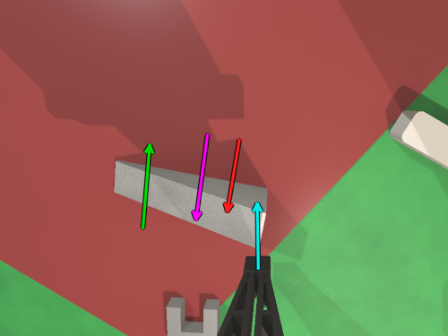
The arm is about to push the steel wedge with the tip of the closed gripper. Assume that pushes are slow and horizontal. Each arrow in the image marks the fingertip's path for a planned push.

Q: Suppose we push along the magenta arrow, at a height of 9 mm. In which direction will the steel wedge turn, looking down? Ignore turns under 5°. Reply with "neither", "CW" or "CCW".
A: CCW
